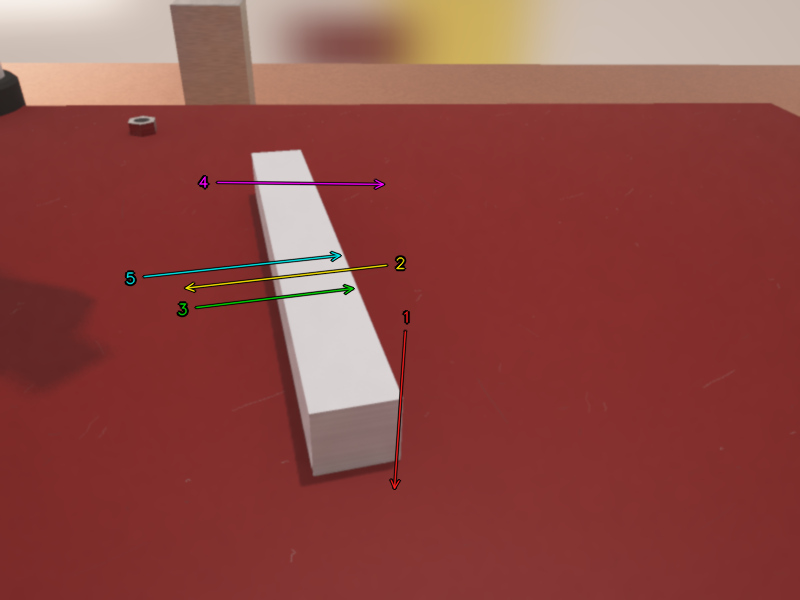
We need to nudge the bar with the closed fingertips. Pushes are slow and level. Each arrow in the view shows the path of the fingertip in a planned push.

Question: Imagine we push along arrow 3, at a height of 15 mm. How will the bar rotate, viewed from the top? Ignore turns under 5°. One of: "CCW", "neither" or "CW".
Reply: CCW
